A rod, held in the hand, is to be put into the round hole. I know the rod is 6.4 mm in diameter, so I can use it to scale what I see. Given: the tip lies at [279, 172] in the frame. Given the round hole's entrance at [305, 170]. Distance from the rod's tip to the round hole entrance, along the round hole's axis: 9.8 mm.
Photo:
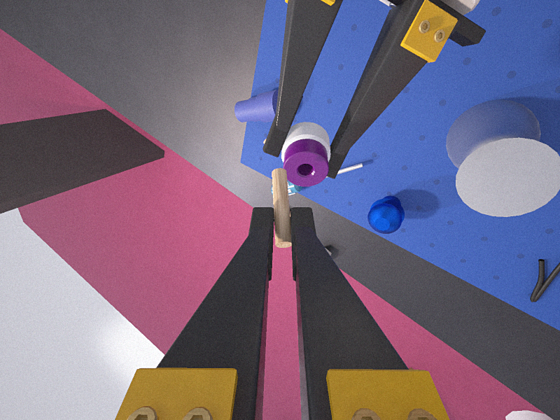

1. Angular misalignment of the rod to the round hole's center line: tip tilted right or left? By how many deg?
left, 7 deg
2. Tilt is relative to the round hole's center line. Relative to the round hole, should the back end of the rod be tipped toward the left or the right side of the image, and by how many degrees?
Toward the left side, 7 degrees
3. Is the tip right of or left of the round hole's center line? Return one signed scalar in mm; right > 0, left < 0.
-12.0
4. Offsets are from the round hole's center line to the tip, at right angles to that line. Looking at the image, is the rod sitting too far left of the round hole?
Yes
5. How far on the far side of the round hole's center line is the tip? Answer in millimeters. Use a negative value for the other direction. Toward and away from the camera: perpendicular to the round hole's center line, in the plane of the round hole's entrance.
-6.6
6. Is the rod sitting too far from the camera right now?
No
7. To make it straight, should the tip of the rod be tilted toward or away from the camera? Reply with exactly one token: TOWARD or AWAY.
AWAY
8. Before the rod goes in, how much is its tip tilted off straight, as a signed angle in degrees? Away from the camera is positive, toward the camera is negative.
-14°
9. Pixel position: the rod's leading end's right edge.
[286, 172]
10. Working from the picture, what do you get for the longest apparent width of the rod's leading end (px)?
15 px
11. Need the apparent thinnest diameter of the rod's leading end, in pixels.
9 px
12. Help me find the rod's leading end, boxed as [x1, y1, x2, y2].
[271, 168, 286, 176]
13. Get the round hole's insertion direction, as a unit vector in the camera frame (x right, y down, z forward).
[0.06, -0.75, 0.66]
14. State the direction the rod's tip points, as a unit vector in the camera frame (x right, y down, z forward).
[-0.06, -0.88, 0.46]
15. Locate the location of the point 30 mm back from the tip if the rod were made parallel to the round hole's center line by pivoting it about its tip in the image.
[273, 227]
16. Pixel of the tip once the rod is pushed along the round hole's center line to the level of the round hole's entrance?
[280, 158]
